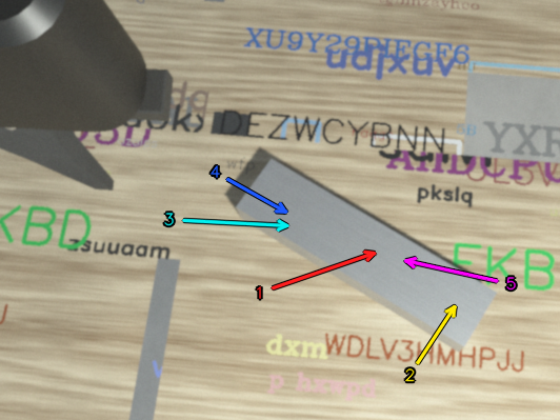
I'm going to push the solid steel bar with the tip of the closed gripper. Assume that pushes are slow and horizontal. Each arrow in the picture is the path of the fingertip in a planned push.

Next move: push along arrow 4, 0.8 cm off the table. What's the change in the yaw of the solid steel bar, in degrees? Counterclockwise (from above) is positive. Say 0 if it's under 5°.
0
